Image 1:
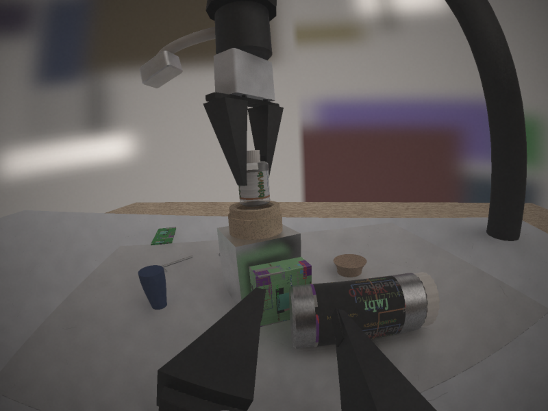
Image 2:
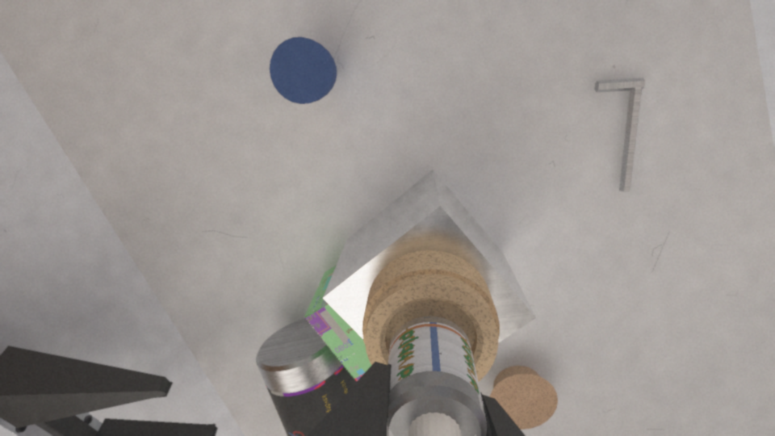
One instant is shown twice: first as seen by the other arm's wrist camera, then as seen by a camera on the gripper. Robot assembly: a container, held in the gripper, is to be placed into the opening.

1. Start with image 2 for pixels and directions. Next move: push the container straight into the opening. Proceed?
Yes. It's lined up and straight, so guide it straight in.
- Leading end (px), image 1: (255, 203)
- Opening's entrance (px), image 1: (254, 205)
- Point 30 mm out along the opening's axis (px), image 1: (252, 175)
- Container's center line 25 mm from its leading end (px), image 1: (253, 179)
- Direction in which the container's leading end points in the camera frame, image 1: [0.05, 0.97, 0.22]
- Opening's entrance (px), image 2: (431, 343)
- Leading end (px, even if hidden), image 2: (429, 348)
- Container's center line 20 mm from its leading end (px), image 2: (431, 383)
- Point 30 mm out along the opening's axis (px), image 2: (434, 398)
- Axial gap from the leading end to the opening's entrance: 1.7 mm
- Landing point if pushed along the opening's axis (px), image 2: (429, 346)
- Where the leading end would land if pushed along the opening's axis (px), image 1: (255, 205)
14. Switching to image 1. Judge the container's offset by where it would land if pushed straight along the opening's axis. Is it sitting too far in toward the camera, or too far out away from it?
Too far in toward the camera
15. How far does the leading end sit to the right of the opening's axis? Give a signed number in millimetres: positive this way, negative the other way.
1.0
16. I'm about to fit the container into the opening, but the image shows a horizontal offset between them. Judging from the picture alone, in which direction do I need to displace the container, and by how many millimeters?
Left, 1.0 mm.
